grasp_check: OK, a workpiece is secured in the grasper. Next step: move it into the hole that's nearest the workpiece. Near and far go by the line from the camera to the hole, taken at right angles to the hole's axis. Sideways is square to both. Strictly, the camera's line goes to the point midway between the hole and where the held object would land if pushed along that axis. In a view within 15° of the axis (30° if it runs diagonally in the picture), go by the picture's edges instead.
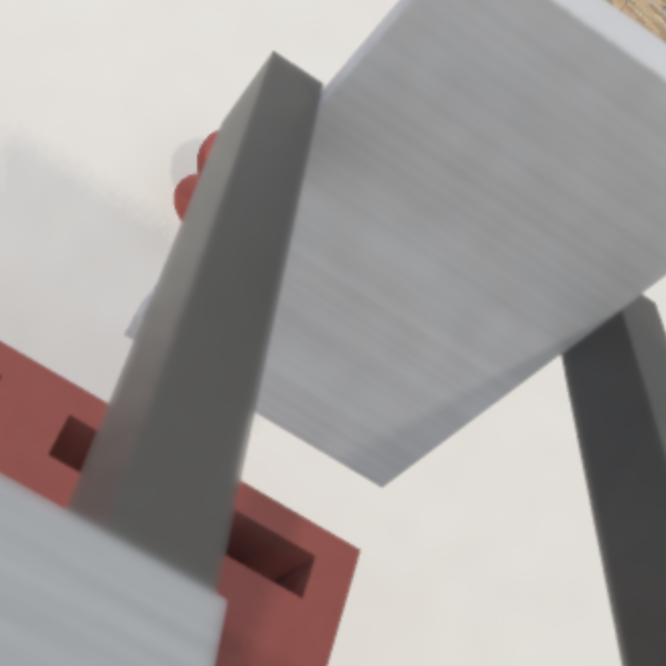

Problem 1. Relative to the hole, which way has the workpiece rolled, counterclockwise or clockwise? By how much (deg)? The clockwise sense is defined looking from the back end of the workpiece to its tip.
0 degrees
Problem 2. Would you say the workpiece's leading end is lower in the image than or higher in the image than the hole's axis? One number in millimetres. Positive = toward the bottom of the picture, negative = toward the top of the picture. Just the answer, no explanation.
-4.8
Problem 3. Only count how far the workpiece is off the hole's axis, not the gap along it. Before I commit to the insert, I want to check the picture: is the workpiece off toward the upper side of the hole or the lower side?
It's off toward the upper side in the picture.
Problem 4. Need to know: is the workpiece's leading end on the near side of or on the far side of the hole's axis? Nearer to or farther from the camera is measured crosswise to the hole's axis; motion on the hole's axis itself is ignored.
far side
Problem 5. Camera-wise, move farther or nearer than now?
Nearer
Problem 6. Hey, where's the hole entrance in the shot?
(186, 507)
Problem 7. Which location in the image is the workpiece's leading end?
(262, 397)
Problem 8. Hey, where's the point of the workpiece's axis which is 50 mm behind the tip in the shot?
(441, 229)
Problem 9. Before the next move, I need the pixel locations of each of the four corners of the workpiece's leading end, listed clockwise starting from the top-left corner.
(140, 303), (391, 454), (381, 488), (123, 335)
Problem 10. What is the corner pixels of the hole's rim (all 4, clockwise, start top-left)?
(69, 414), (316, 556), (302, 598), (47, 454)
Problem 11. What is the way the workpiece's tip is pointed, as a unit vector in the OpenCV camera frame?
[-0.54, 0.59, 0.60]
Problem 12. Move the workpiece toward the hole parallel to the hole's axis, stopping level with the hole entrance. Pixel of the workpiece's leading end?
(186, 467)
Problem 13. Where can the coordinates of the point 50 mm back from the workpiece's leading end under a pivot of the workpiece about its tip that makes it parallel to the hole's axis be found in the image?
(441, 229)
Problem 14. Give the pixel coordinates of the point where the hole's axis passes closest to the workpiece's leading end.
(263, 438)
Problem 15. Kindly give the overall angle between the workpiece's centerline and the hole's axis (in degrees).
0 degrees
